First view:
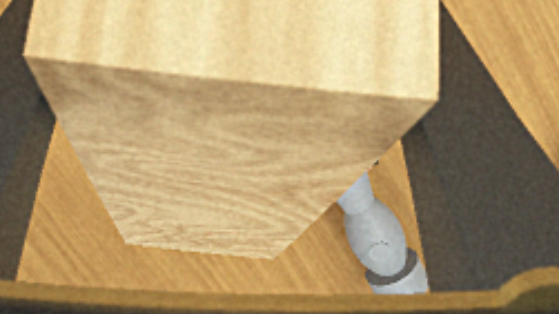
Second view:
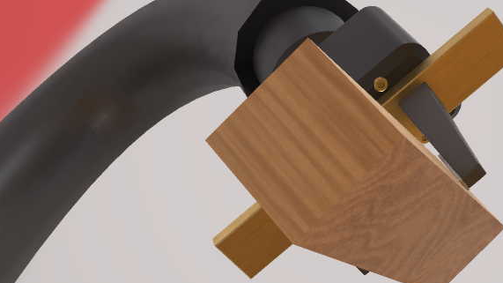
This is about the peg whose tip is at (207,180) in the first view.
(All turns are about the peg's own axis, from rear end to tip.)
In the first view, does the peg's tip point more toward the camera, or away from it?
Away
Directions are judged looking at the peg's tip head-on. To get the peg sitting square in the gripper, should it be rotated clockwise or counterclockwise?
Clockwise
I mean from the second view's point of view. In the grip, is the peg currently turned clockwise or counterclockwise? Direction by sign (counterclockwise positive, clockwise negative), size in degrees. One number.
4
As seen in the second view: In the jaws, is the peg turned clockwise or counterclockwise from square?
Counterclockwise
